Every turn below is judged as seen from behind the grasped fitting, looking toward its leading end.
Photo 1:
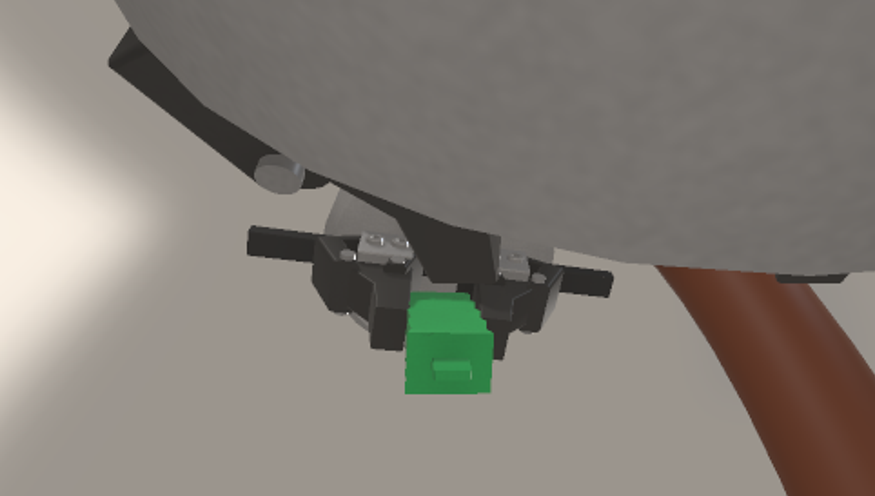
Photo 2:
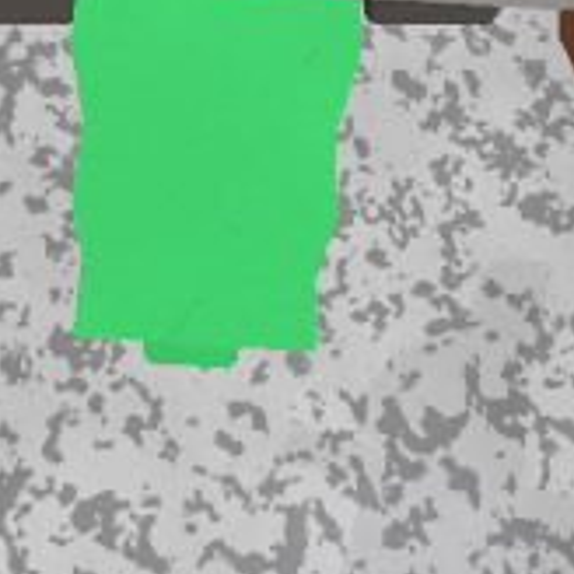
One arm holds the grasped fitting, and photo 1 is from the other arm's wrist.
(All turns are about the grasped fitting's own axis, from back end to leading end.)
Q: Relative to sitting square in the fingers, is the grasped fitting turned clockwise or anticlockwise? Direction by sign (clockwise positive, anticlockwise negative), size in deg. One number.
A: 5
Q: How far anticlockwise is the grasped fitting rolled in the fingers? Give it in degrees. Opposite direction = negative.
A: -5
